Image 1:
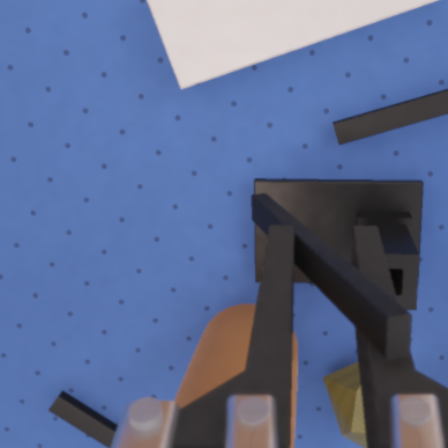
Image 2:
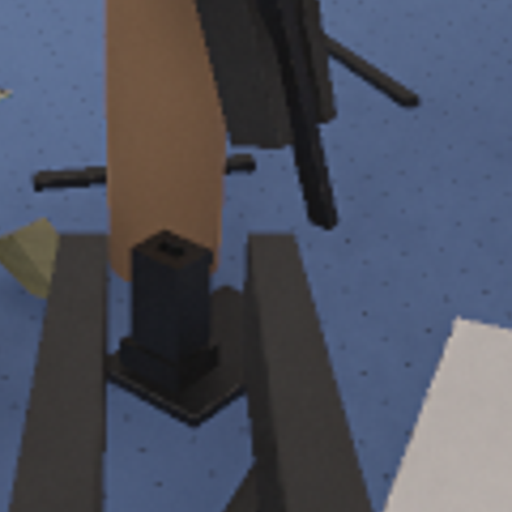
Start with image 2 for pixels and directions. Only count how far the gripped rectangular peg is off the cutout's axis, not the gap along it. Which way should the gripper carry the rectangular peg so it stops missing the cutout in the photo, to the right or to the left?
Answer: It should carry it to the left.

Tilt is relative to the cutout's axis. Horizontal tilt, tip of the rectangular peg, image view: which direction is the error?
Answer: Right

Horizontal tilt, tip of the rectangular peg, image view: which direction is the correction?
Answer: Left

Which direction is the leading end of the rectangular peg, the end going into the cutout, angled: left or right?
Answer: right

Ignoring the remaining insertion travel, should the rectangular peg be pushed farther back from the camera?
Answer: No.

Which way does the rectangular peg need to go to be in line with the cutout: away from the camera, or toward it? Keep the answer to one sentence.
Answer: It needs to go toward the camera.

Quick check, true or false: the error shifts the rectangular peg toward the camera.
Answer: False

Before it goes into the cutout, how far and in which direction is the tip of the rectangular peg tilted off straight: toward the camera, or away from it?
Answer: 17° away from the camera
